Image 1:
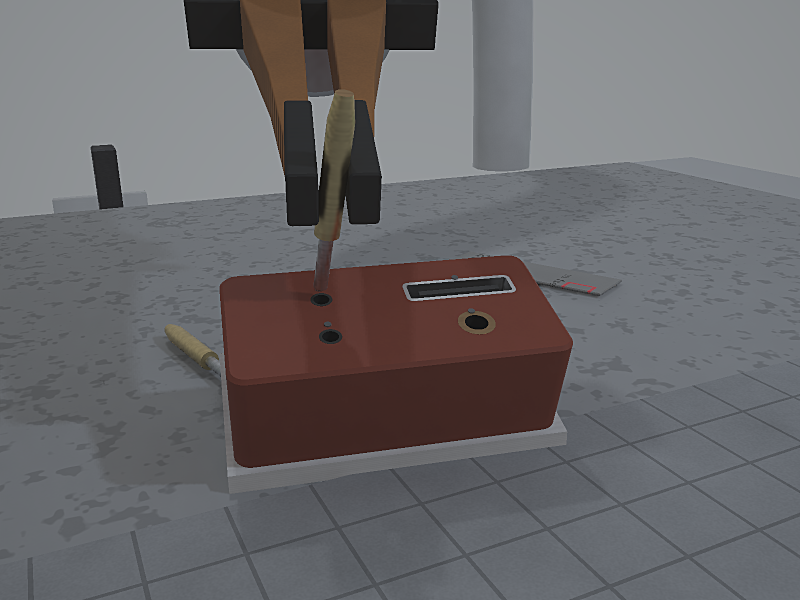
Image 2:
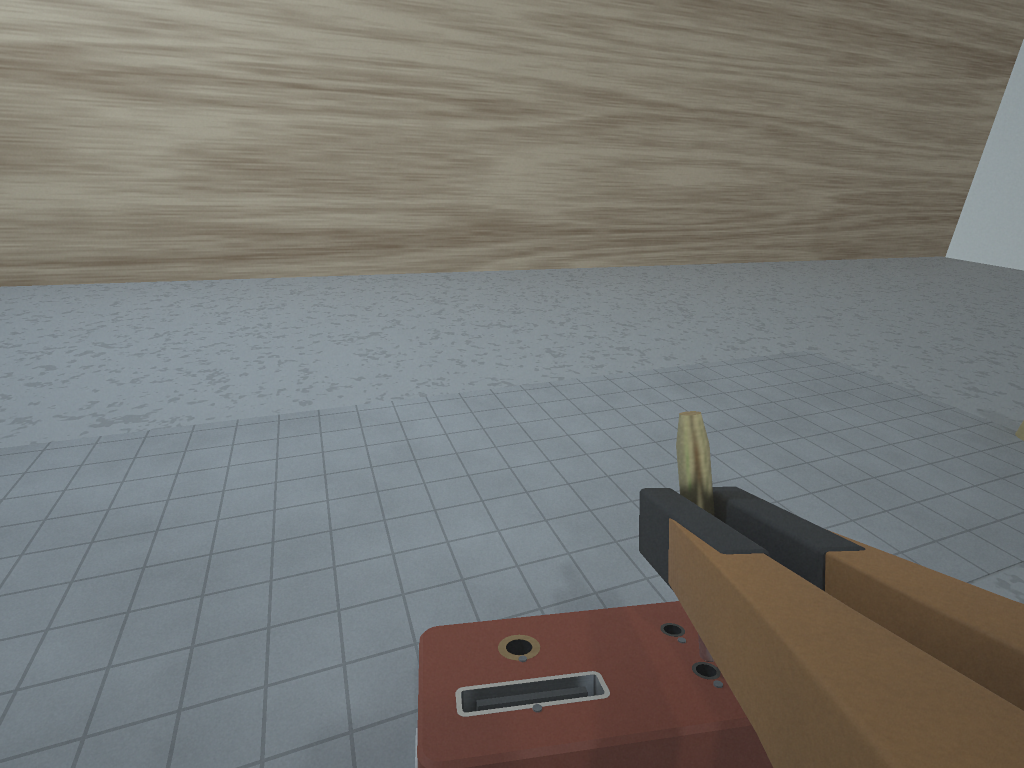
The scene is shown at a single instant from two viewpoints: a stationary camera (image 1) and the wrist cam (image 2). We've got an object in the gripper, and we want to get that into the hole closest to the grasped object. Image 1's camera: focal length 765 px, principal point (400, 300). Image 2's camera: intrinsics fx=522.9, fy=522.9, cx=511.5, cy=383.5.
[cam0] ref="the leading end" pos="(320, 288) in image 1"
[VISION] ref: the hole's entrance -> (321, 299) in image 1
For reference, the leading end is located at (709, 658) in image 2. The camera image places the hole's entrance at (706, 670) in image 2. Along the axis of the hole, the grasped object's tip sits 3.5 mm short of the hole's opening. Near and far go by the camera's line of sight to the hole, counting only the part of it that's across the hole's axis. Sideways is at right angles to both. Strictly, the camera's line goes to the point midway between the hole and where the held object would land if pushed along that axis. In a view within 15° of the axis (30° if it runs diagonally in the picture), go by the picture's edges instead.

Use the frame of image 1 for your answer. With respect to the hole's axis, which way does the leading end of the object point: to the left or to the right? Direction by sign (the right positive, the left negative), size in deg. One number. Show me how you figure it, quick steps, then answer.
Leading end at (320, 288)
50 mm back along its center line: (340, 123)
If it were straight, that would be at (320, 122)
The difference has a component of 20.6 px to the right
At about 4.09 px/mm, that's 20.6 / 4.09 = 5.0 mm
Its rear end leans asin(5.0 / 50) = 6° that way, so its leading end points to the left
=> -6
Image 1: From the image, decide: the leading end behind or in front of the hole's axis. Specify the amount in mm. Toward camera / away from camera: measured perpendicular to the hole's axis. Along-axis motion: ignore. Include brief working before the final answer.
Image 1: leading end at (320, 288), hole at (321, 299)
Image 2: leading end at (709, 658), hole at (706, 670)
Let g be the gap along the axis, d the offset away from image 1's camera, and s the offset to the right in image 1
s ≈ -0.3 mm
In image 1 it looks 3.2 mm out along the axis: 0.8 g + 0.59 d = 3.2
In image 2 it looks 2.7 mm out along the axis: 0.84 g - 0.51 d - 0.21 s = 2.7
Solving: g = 3.5 mm, d = 0.6 mm
=> 0.6 mm behind
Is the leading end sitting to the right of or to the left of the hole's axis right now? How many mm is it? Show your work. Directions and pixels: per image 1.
Leading end at (320, 288), hole at (321, 299)
Gap along the axis ≈ 3.5 mm
Pushed straight in, it lands at (320, 298)
Its miss has a component of 1.2 px to the left
Scale that way ≈ 3.51 px/mm
Offset = 1.2 / 3.51 = 0.3 mm
=> 0.3 mm left
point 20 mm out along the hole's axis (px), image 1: (321, 240)
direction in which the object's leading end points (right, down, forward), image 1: [-0.16, 0.80, 0.57]
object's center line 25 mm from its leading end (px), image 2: (701, 555)
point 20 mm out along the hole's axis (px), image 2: (708, 588)
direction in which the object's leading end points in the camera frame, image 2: [0.11, 0.99, 0.11]
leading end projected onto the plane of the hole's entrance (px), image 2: (708, 672)
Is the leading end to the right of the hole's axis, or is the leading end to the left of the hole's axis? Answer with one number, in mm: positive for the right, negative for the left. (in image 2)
0.6
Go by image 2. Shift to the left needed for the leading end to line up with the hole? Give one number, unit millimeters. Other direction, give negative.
0.6
